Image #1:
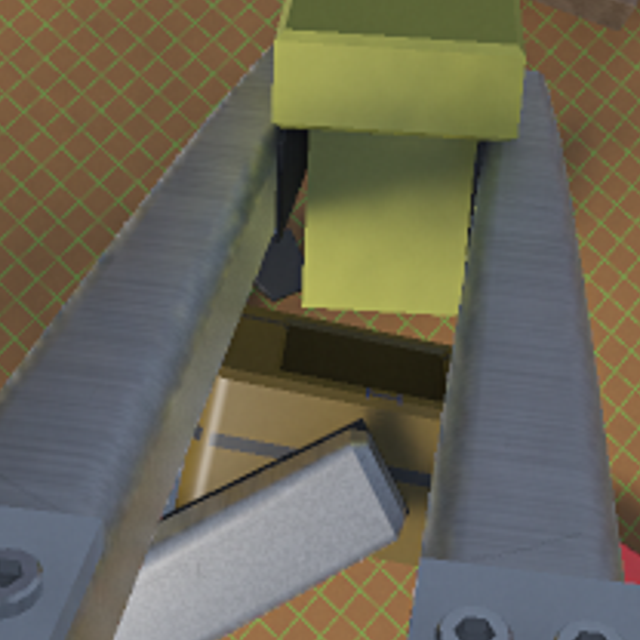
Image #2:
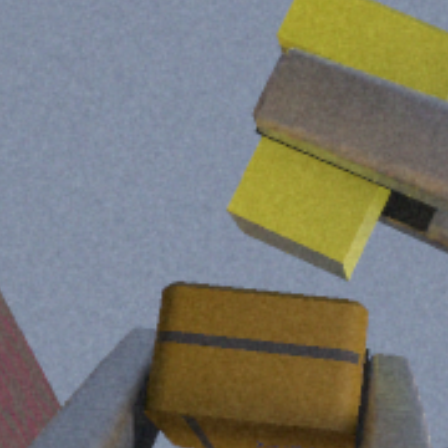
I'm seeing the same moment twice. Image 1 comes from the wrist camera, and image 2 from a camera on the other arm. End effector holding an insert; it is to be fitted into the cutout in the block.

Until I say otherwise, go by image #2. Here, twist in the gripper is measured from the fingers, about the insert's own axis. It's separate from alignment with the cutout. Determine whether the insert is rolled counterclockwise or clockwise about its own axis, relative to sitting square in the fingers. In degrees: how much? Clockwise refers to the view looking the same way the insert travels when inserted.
Counterclockwise, 6°

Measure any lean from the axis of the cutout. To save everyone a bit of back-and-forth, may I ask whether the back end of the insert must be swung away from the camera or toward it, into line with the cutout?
Away

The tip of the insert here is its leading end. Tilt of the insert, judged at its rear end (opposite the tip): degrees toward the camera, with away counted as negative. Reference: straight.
11°

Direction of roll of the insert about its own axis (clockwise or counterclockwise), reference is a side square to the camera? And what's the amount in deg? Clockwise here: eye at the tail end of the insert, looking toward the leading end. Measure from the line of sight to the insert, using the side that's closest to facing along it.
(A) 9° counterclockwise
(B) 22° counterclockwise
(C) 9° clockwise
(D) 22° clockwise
C
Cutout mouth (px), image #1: (366, 359)
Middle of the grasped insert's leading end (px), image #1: (386, 267)
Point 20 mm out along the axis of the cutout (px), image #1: (398, 213)
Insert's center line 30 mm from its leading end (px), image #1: (400, 60)
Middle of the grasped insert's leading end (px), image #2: (289, 247)
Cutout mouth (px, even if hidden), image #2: (270, 322)
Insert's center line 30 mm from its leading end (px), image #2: (367, 84)
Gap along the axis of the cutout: 1.3 cm
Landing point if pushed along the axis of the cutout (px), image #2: (280, 323)
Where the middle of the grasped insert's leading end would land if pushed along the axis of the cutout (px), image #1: (365, 362)

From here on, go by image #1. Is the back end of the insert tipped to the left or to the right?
left

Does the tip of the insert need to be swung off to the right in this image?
No.

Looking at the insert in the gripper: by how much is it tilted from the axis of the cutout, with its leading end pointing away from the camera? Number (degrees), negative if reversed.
+20

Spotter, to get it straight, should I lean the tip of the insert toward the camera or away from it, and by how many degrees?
Toward the camera, 20°
